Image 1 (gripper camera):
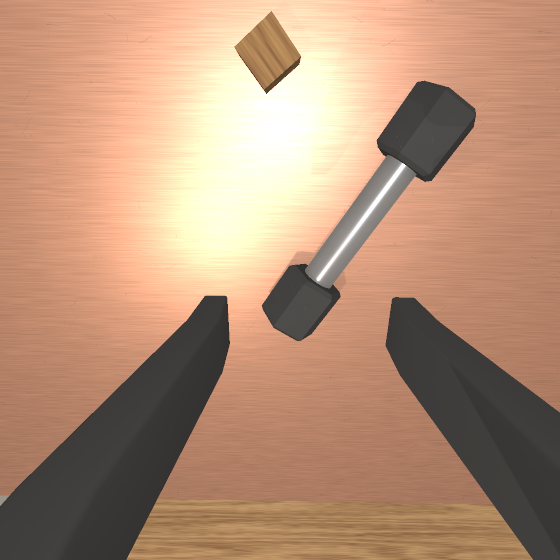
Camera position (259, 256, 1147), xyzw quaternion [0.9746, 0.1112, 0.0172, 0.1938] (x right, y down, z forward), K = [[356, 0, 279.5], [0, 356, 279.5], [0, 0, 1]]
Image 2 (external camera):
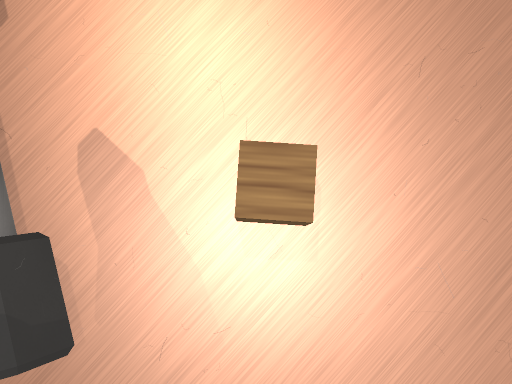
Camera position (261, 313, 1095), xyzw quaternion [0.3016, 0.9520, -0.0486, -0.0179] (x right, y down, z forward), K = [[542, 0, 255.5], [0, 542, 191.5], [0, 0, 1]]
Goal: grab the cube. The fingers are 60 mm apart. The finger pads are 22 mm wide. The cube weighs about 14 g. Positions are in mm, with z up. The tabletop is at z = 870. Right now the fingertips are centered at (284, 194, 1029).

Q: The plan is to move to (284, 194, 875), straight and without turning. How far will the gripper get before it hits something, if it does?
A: About 127 mm

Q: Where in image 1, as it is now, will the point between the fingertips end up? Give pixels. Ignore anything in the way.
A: (295, 224)
